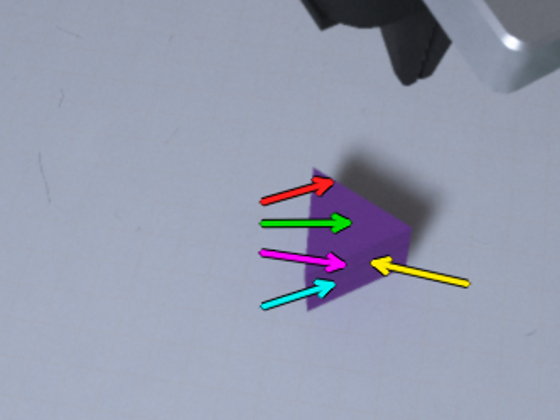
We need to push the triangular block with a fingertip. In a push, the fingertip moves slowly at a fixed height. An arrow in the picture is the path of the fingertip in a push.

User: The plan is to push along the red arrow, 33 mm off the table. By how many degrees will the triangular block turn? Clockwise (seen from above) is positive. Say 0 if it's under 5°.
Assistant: 31
